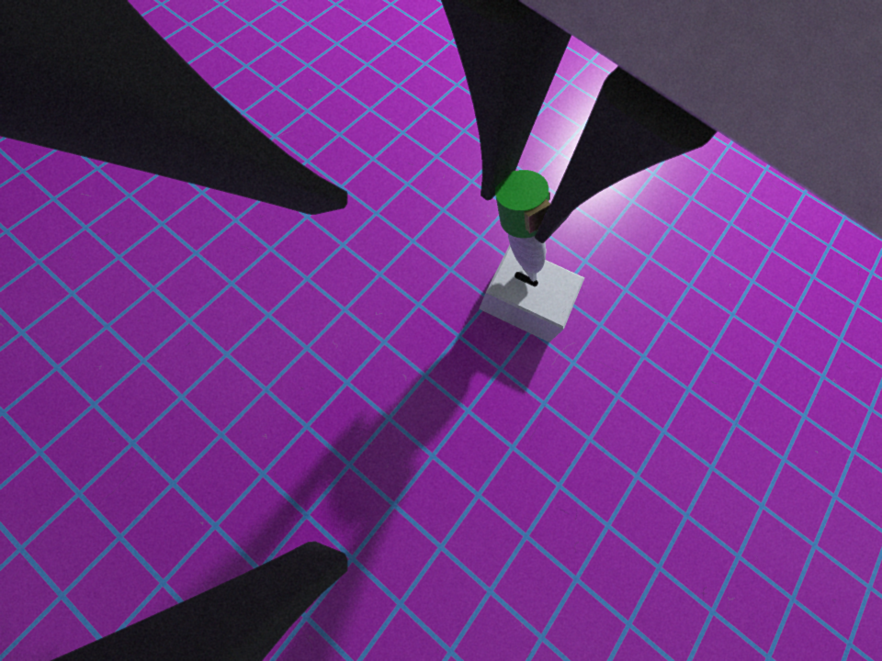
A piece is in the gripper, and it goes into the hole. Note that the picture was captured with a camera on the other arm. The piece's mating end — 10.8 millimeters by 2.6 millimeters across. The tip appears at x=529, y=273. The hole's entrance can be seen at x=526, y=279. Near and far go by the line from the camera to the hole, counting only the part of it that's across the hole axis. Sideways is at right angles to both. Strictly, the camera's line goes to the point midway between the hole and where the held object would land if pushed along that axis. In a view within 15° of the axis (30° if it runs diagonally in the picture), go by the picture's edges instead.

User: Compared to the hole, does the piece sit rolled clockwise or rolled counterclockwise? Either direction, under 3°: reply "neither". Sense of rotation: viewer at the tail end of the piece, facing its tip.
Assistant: clockwise
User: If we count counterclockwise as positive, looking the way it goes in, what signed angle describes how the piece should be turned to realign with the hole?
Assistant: 37°
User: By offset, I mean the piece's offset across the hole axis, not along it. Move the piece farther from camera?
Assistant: No
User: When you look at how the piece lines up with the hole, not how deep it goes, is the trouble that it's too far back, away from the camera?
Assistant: Yes
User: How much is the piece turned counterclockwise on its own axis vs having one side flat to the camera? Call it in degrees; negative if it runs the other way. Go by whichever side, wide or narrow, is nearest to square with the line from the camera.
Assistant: +27
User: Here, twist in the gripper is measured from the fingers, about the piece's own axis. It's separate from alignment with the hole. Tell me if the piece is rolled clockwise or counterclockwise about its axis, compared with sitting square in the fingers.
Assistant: clockwise
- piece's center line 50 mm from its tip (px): x=522, y=196
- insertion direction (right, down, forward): [-0.07, 0.32, 0.94]
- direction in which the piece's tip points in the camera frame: [0.24, 0.45, 0.86]
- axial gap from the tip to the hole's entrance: 3 mm
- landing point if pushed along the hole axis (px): x=527, y=276
